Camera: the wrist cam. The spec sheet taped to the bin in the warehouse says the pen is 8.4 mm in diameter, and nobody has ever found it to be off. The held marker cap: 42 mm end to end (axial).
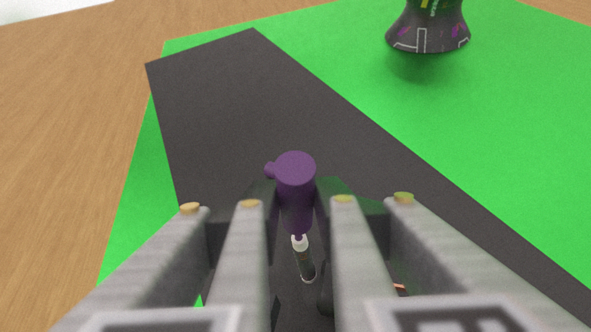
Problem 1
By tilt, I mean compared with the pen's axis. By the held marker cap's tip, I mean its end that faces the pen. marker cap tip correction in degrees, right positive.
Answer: 4.4
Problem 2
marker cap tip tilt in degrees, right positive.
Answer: -4.4
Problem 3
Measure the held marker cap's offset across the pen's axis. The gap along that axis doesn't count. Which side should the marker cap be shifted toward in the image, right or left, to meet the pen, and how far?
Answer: Left, 1.4 mm
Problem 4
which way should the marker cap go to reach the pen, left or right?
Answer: left
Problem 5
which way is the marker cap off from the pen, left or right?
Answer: right
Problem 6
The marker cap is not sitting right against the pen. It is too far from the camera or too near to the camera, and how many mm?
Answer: Too near to the camera, by 2.7 mm.
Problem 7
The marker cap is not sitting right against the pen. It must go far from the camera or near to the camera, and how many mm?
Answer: Far from the camera, by 2.7 mm.
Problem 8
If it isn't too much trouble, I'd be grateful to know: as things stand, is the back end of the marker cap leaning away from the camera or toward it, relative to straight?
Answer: Toward
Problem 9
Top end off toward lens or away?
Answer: toward
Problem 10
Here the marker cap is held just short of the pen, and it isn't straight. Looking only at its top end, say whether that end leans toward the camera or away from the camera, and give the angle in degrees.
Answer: Toward the camera, 7.6°
